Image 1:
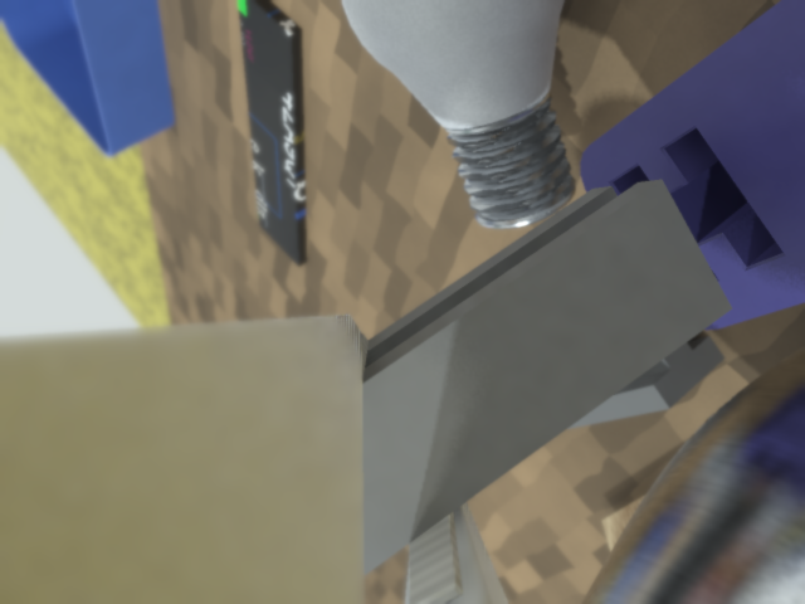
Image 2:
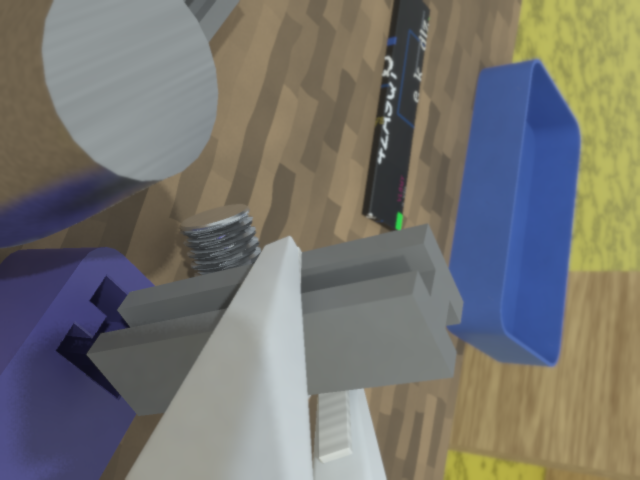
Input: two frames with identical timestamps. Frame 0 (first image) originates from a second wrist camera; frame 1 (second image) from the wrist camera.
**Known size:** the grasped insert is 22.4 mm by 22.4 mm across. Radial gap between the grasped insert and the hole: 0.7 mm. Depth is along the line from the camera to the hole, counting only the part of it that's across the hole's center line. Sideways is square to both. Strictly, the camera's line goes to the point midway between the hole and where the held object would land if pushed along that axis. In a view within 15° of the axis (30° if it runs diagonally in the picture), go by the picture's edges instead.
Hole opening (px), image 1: x=690, y=216
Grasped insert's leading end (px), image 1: x=658, y=244
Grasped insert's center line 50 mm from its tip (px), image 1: x=400, y=425
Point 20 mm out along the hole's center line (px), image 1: x=612, y=276
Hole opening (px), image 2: x=112, y=337
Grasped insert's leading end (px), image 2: x=133, y=352
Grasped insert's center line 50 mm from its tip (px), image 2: x=301, y=323
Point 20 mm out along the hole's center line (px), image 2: x=161, y=342
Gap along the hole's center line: 12.1 mm
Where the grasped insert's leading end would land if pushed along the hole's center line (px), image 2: x=105, y=349
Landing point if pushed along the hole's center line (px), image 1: x=704, y=208
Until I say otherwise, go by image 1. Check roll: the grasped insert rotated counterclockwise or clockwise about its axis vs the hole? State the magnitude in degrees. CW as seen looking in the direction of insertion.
Clockwise, 11 deg
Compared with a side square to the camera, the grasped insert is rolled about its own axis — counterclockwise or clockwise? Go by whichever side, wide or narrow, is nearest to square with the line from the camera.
Clockwise
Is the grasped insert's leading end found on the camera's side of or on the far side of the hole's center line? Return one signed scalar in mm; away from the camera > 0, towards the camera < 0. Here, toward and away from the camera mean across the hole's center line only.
-3.7
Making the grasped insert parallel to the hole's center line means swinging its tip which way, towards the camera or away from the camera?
Away
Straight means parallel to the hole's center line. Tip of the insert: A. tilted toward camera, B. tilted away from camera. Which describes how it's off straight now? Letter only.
A
